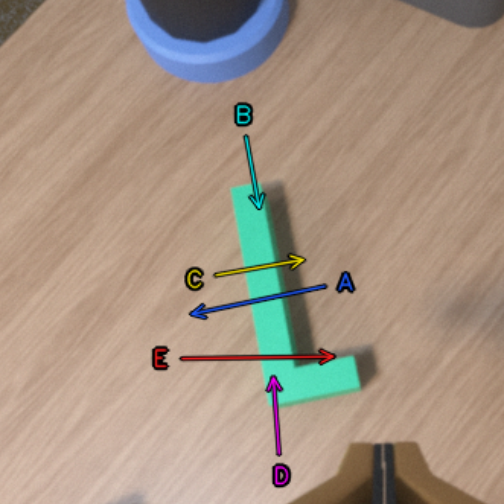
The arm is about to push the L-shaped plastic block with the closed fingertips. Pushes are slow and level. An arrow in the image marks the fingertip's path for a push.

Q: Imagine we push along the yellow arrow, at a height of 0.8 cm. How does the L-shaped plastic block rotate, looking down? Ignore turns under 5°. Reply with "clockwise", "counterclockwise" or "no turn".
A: clockwise
